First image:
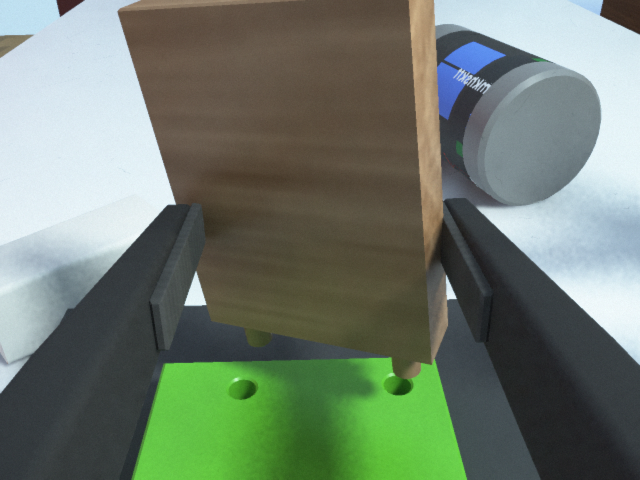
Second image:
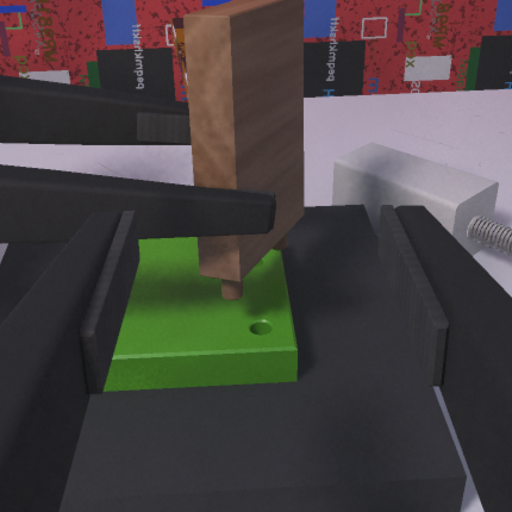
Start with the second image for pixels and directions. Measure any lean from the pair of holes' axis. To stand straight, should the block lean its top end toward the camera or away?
toward
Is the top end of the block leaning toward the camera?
No
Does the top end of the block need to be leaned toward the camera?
Yes
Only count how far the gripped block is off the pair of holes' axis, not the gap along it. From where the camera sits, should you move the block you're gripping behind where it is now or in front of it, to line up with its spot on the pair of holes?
Behind
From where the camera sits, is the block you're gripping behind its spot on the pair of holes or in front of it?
In front
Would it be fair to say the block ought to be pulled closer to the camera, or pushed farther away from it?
pushed
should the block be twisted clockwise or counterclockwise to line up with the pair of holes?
counterclockwise
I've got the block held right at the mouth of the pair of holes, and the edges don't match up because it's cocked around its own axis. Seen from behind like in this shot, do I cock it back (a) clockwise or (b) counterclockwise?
b
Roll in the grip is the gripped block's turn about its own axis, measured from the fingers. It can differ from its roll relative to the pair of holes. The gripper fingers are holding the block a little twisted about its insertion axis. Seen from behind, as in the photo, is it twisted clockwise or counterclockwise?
Clockwise
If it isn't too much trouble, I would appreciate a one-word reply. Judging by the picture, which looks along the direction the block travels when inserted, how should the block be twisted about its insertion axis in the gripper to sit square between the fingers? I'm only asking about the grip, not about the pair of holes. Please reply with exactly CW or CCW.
CCW
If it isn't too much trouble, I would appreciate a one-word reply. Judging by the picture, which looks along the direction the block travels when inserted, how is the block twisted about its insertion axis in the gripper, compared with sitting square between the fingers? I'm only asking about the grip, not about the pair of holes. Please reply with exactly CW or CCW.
CW
